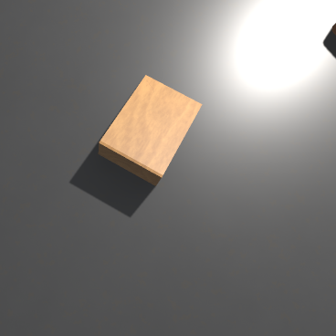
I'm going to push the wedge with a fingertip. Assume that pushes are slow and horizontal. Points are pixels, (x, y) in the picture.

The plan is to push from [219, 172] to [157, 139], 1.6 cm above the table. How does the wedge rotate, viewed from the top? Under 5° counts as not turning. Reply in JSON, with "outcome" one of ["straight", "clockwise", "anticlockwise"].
{"outcome": "straight"}
